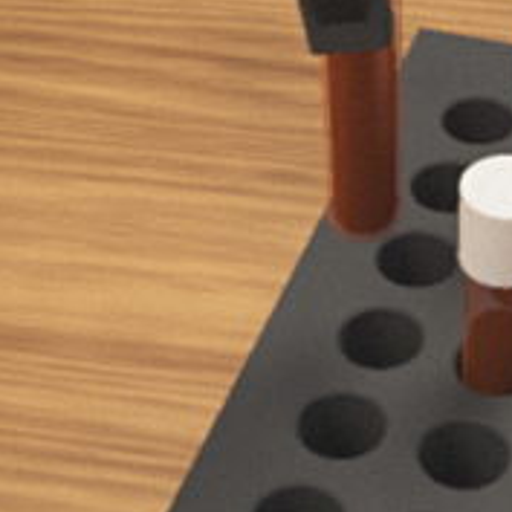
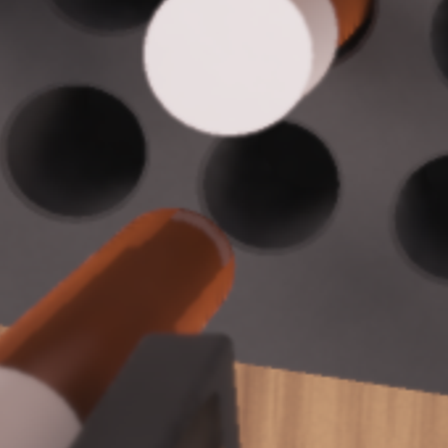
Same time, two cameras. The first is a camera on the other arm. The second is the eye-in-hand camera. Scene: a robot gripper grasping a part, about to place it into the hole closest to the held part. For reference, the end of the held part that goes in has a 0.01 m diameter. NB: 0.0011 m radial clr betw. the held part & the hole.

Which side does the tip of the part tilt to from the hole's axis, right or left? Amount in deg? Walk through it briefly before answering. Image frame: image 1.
Tip at (364, 220)
20 mm back along its center line: (362, 101)
If it were straight, that would be at (361, 101)
The difference has a component of 0.9 px right
At about 7.88 px/mm, that's 0.9 / 7.88 = 0.1 mm
Its back end leans asin(0.1 / 20) = 0° that way
=> 0 deg
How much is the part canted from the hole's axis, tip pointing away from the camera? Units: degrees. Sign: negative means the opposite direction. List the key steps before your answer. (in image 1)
Tip at (364, 220)
20 mm back along its center line: (362, 101)
If it were straight, that would be at (361, 101)
The difference has a component of 0.4 px toward the camera
At about 4.85 px/mm, that's 0.4 / 4.85 = 0.1 mm
Its back end leans asin(0.1 / 20) = 0° that way
=> 0
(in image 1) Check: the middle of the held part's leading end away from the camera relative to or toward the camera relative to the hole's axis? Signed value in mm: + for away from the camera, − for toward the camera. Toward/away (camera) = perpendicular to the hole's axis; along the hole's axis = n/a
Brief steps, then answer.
Image 1: tip at (364, 220), hole at (380, 336)
Image 2: tip at (174, 264), hole at (270, 185)
Let g be the gap along the axis, d the offset away from image 1's camera, and s the offset to the right in image 1
s ≈ -1.8 mm
In image 1 it looks 15.9 mm out along the axis: 0.7 g + 0.71 d = 15.9
In image 2 it looks -1.5 mm across the axis (right is positive): -0.65 d - 0.76 s = -1.5
Solving: g = 18.2 mm, d = 4.4 mm
=> 4.4
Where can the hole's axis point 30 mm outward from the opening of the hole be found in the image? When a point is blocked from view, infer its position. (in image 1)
(377, 173)
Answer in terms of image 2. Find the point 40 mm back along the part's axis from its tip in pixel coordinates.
(13, 434)
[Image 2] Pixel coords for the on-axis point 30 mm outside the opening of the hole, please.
(192, 273)
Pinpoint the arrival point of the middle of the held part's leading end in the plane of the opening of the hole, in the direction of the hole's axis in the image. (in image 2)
(224, 212)
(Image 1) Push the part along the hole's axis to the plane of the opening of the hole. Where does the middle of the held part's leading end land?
(367, 315)
